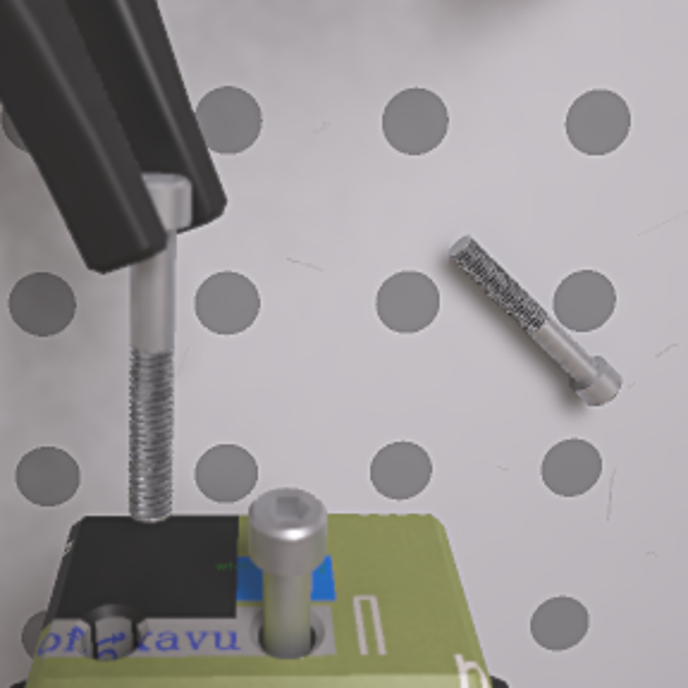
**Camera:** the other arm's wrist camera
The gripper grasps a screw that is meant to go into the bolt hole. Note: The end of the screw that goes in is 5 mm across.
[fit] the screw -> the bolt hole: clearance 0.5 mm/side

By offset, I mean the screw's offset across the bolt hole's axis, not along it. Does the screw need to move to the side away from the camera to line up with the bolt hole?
No
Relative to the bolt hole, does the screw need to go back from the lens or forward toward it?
Forward toward the lens, 11.0 mm.
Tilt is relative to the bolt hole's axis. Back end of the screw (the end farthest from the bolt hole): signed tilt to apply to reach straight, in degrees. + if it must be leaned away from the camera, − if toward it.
-8°
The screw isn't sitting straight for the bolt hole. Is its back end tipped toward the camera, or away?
Away
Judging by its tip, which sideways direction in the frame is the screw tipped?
Left
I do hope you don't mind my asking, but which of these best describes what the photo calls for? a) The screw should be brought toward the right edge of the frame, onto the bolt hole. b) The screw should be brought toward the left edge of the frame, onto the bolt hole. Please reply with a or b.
b
